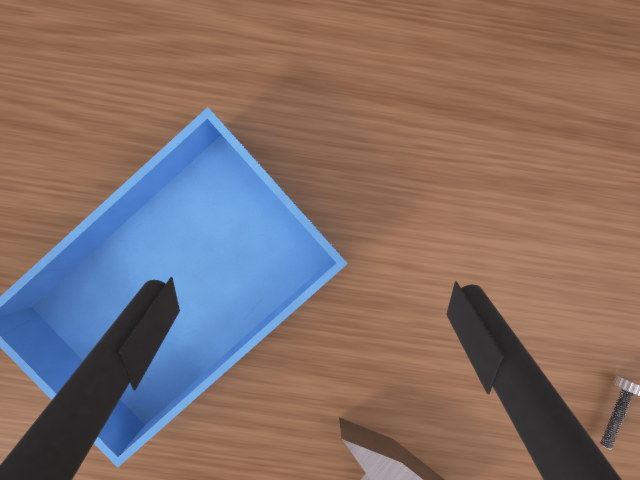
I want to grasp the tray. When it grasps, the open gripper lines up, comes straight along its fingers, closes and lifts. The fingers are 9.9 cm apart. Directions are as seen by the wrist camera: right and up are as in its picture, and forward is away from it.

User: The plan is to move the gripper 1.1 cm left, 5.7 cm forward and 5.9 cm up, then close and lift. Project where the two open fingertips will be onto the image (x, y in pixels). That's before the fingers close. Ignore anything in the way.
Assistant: (201, 165) and (386, 169)

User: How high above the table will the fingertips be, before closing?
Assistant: 1.9 cm

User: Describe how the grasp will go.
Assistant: It's held firmly, and lifts cleanly.

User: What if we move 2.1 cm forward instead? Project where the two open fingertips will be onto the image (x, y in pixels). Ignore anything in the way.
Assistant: (198, 285) and (431, 289)

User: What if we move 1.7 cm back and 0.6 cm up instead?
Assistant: (151, 283) and (472, 288)

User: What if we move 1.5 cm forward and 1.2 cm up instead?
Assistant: (193, 258) and (435, 262)

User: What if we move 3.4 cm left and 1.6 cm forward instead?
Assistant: (111, 287) and (353, 291)

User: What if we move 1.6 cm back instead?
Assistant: (154, 302) and (469, 307)

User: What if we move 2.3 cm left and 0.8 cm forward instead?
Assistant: (126, 292) and (383, 295)

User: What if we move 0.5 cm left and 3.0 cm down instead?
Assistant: (162, 377) and (436, 380)
